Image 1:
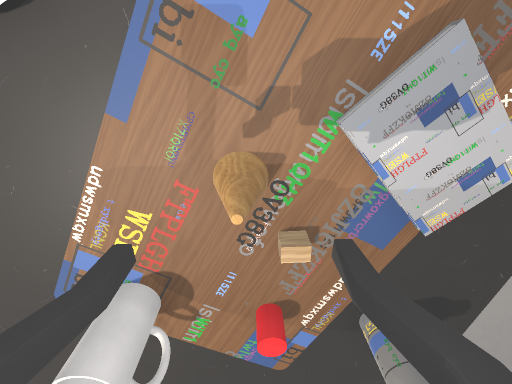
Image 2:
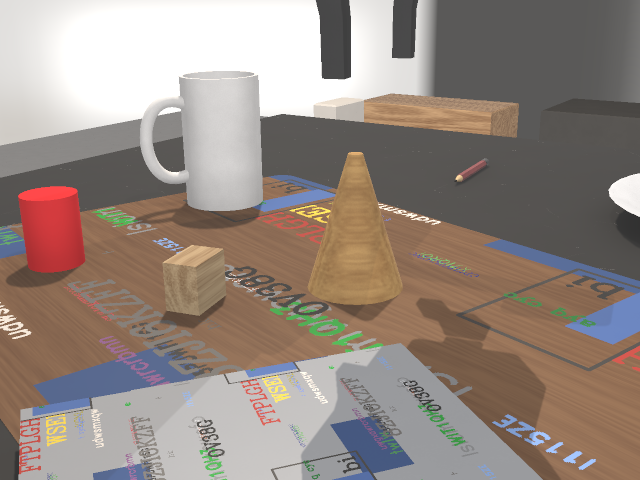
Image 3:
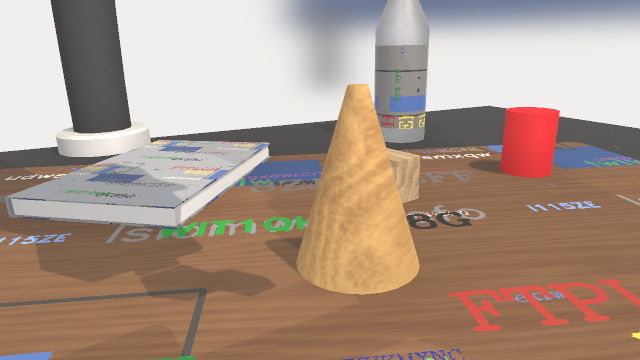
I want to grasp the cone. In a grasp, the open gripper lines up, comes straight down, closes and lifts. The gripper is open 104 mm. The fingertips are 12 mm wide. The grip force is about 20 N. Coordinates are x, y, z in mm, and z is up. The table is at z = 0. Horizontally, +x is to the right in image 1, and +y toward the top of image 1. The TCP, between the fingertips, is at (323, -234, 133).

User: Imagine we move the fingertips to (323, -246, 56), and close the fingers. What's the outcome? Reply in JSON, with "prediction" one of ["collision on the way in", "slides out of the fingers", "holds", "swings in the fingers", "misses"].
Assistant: {"prediction": "holds"}

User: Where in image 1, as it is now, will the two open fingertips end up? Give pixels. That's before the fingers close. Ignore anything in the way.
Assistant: (178, 205) and (302, 202)

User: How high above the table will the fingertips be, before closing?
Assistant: 56 mm

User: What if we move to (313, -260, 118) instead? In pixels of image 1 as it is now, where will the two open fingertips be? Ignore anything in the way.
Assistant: (137, 270) and (305, 266)

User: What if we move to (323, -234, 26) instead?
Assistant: (184, 178) and (296, 176)
